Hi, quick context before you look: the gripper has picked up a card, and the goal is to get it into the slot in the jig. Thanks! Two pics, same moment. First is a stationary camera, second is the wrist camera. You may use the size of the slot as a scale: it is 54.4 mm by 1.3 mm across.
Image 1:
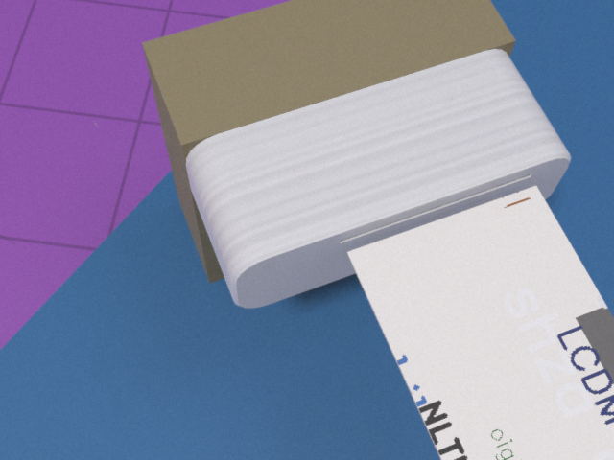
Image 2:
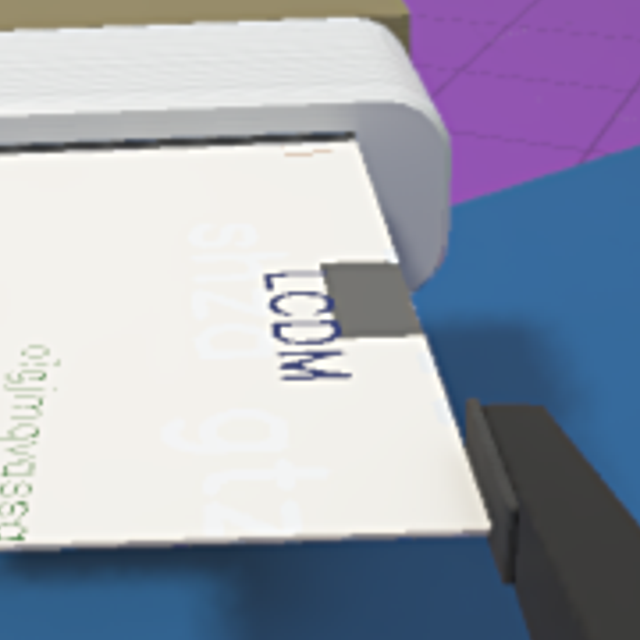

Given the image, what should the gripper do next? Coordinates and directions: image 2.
It's lined up and straight, so push it straight in.
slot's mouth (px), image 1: [438, 207]
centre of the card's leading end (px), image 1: [443, 218]
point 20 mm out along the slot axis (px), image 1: [473, 274]
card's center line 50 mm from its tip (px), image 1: [536, 397]
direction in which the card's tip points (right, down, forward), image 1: [-0.37, -0.84, 0.39]
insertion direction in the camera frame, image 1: [-0.37, -0.84, 0.40]
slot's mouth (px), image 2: [159, 144]
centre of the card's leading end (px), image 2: [158, 153]
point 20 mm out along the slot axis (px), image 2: [159, 201]
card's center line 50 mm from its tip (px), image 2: [160, 331]
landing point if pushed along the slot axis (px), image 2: [158, 145]
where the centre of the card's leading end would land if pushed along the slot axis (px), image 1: [438, 207]
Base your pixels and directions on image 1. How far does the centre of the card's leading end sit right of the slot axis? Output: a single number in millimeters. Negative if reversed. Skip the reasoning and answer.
-0.1
